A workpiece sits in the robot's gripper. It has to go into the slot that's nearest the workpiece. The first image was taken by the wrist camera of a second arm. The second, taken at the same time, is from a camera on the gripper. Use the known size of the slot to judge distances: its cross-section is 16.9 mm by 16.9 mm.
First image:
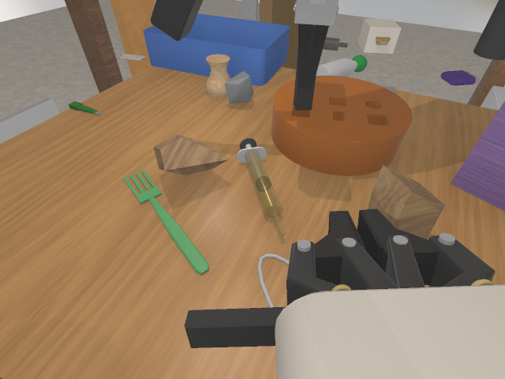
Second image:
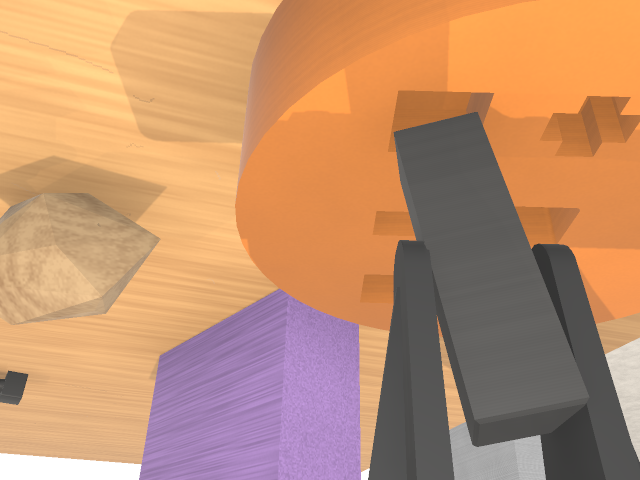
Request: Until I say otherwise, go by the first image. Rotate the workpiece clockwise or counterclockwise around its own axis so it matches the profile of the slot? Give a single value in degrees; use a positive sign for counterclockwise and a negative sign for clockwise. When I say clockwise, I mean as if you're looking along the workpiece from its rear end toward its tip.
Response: -12
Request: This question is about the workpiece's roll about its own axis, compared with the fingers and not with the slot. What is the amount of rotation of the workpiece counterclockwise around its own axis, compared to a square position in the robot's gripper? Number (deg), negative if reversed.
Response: +12
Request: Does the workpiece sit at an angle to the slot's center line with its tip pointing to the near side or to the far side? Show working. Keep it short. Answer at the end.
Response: If it were straight, the workpiece would be seen about 62° from end-on
It's seen about 72° from end-on
Its rear end leans 72 - 62 = 10° to the far side, so its tip points to the near side
=> near side
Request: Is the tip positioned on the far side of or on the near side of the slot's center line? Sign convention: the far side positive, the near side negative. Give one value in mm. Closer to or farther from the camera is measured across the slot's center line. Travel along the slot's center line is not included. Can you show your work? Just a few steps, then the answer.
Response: The first image: tip at [302, 107], slot at [301, 112]
The second image: tip at [435, 146], slot at [437, 124]
Let g be the gap along the axis, d the offset away from the first image's camera, and s the offset to the right in the first image
s ≈ 0.4 mm
In the first image it looks 4.2 mm out along the axis: 0.88 g + 0.48 d = 4.2
In the second image it looks -0.7 mm across the axis (right is positive): 0.97 d - 0.26 s = -0.7
Solving: g = 5.1 mm, d = -0.6 mm
=> -0.6
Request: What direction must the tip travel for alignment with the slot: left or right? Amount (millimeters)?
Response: left, 0.4 mm
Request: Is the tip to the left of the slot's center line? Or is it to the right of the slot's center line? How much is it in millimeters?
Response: right, 0.4 mm
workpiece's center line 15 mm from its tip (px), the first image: [303, 91]
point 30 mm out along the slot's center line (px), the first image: [305, 81]
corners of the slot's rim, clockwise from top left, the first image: [292, 107], [310, 108], [309, 117], [291, 115]
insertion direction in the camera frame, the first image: [-0.02, 0.72, 0.70]
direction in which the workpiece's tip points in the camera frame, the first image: [-0.01, 0.82, 0.57]
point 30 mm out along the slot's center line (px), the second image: [452, 263]
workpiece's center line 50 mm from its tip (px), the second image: [523, 414]
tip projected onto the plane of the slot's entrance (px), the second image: [433, 125]
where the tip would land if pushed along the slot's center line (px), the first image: [301, 112]
